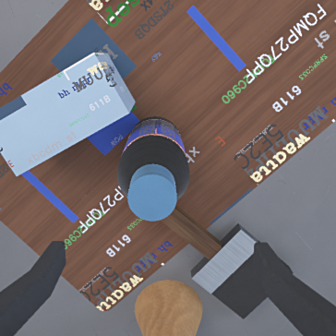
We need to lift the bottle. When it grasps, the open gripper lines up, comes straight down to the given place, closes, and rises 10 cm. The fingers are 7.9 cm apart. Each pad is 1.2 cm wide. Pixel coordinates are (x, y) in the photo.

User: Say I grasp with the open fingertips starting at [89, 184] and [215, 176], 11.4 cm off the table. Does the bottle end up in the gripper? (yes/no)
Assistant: yes
